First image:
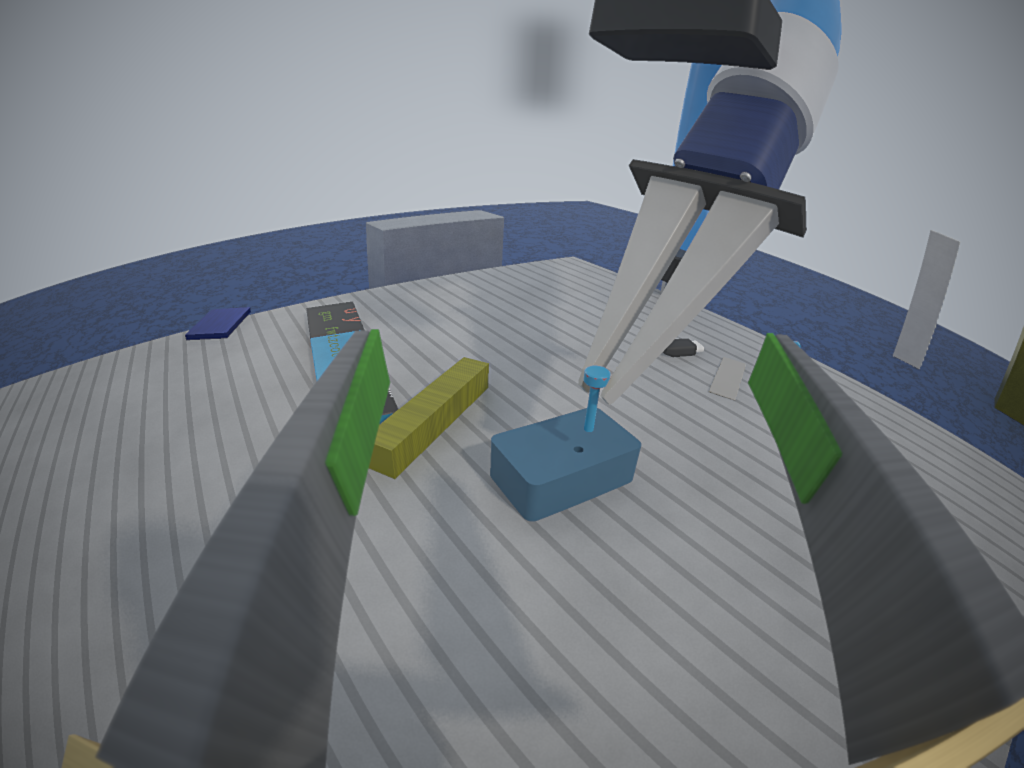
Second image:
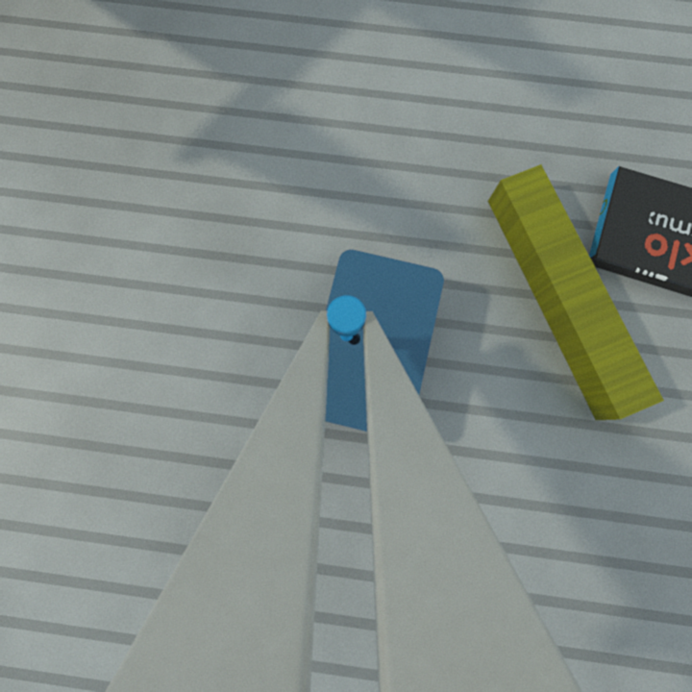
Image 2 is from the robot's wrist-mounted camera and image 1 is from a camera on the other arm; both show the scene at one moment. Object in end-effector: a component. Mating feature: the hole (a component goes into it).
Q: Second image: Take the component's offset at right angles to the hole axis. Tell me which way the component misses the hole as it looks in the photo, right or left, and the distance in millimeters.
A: Left, 2.6 millimeters
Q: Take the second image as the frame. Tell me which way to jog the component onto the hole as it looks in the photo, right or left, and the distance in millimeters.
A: Right, 2.6 millimeters
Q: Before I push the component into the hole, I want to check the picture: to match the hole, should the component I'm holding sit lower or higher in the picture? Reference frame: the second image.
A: higher
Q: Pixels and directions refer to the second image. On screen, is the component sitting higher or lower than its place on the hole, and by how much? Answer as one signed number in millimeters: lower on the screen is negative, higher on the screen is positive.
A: -1.1 mm
